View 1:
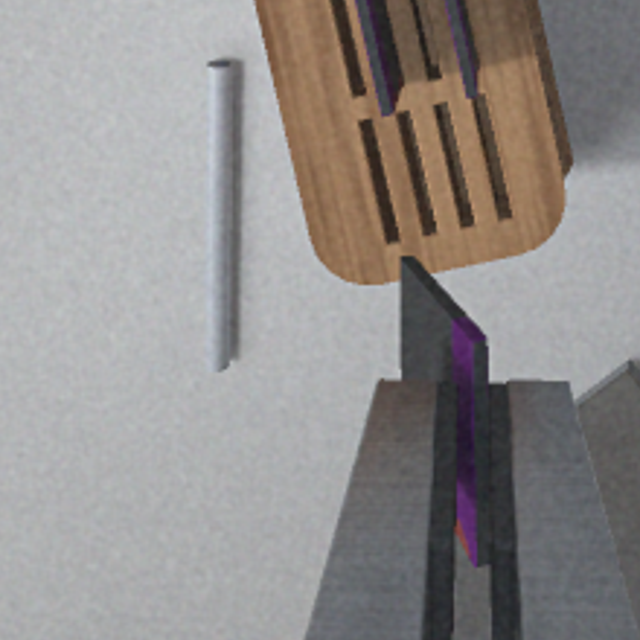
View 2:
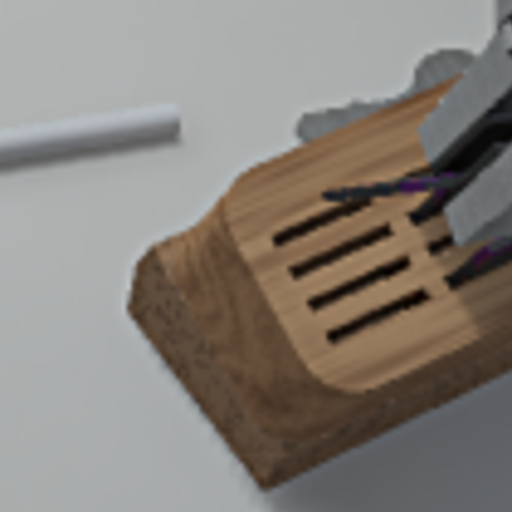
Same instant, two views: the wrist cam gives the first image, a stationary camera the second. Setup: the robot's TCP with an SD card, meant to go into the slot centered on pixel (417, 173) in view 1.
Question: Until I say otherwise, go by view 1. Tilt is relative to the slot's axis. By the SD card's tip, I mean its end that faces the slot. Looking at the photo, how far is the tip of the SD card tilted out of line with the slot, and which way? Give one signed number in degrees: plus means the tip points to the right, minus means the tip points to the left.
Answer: -18°

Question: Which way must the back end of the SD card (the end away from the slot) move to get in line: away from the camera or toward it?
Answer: Away from the camera

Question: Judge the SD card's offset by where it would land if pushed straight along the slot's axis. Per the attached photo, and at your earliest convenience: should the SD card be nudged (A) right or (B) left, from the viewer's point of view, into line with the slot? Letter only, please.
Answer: B

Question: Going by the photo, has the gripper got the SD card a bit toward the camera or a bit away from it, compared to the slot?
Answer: A bit away from the camera, 9.3 mm.

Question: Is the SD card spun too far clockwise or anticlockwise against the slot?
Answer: clockwise

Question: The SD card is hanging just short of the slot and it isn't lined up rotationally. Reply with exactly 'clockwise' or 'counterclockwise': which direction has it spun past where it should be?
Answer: clockwise
